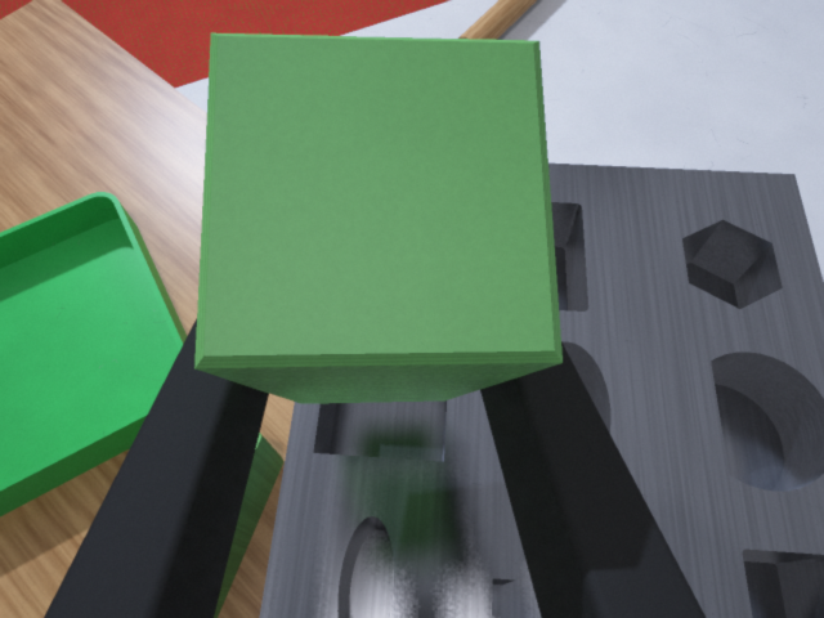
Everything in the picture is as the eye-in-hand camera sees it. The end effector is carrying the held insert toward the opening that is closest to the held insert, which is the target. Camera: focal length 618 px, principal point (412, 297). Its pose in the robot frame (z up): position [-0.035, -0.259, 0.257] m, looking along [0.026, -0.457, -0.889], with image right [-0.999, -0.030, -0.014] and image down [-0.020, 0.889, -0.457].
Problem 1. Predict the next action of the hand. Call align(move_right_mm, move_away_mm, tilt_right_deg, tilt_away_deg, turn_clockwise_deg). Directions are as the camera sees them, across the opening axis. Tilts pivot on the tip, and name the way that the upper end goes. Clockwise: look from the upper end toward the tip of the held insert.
align(0.2, -3.3, -2, 16, 6)

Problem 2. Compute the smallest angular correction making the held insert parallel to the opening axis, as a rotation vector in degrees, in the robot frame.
[15, 5, 0]

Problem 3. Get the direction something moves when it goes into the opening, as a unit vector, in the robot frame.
[0.00, 0.00, -1.00]

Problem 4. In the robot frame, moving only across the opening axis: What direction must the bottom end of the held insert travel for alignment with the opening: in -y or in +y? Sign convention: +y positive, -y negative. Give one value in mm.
3

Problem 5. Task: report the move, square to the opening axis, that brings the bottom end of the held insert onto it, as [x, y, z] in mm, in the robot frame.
[-0.9, 3.2, 0.0]
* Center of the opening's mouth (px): (384, 394)
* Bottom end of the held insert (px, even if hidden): (372, 331)
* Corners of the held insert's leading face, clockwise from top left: (307, 268), (436, 267), (440, 396), (305, 399)
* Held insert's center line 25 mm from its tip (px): (373, 316)
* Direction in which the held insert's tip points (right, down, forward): [-0.07, 0.20, 0.98]
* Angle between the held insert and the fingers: 52°
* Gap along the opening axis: 47 mm
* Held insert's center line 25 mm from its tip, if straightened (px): (365, 291)
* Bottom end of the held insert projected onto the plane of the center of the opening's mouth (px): (382, 385)
